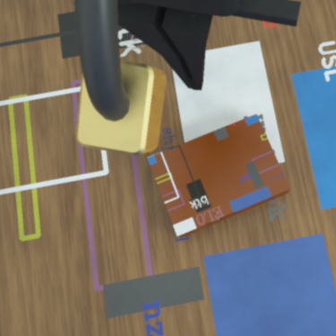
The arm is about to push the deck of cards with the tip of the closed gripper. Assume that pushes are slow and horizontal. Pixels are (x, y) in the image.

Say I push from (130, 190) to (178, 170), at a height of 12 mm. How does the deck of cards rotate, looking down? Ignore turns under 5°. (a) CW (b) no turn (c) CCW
a

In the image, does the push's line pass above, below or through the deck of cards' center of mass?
Above it

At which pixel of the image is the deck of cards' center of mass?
(219, 175)

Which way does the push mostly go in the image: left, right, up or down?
right
